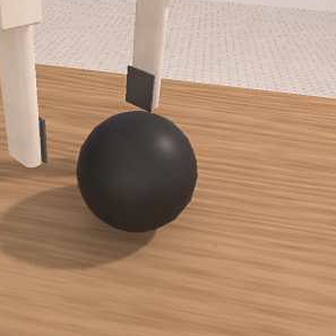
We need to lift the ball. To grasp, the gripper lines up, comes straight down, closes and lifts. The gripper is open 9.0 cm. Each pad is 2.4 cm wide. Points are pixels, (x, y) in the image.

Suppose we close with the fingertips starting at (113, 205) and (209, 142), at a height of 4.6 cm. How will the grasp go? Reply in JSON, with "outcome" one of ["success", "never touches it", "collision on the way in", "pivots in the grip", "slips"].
{"outcome": "success"}
